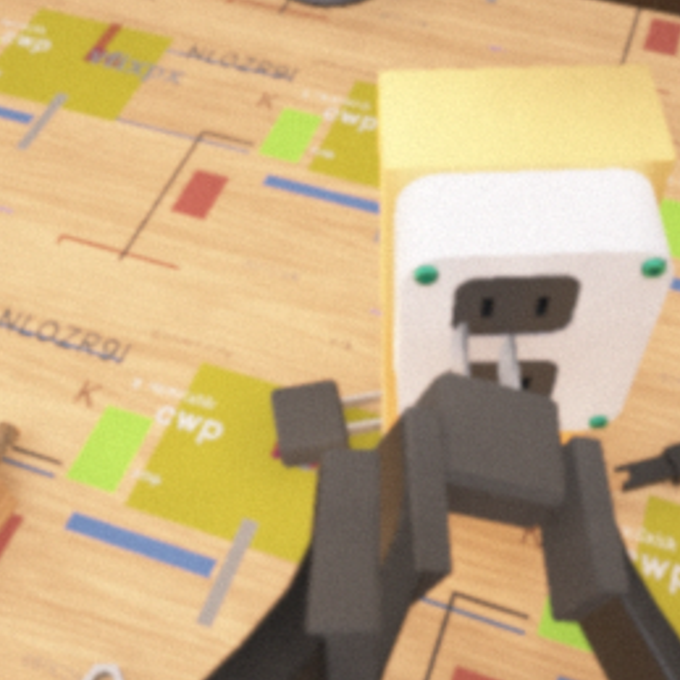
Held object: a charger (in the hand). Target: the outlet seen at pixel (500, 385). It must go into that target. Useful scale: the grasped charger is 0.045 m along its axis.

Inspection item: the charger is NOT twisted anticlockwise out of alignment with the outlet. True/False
True

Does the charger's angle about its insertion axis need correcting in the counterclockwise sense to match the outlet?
Yes.

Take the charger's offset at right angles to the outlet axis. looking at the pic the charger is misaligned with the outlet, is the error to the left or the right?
to the left

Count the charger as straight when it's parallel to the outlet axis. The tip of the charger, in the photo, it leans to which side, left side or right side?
right

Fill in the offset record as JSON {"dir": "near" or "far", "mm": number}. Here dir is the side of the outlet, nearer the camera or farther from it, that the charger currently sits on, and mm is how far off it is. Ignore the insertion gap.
{"dir": "near", "mm": 25}

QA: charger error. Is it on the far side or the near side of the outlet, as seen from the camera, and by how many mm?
Near side, 25 mm

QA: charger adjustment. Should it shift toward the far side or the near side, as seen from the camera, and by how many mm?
Far side, 25 mm
